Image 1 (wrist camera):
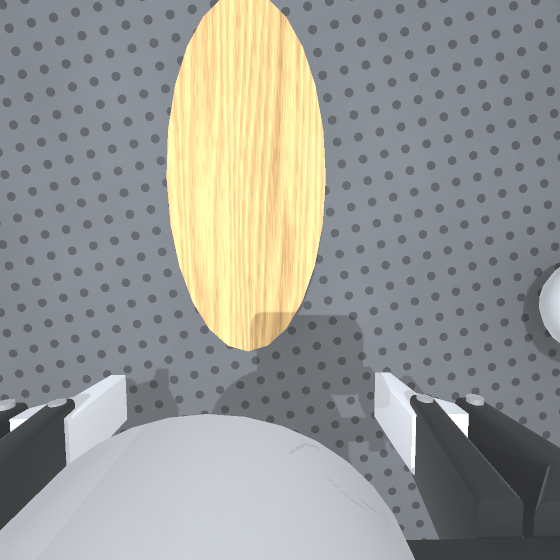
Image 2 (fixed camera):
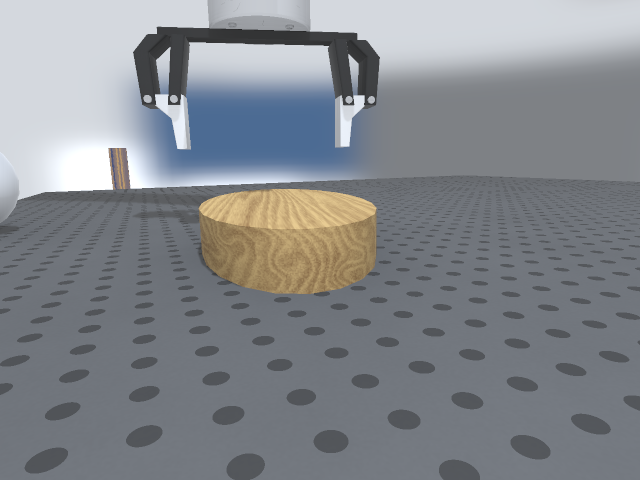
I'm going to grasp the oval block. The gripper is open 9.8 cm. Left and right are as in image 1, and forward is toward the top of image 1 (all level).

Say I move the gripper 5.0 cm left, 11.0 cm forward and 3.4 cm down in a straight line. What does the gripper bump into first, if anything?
The oval block
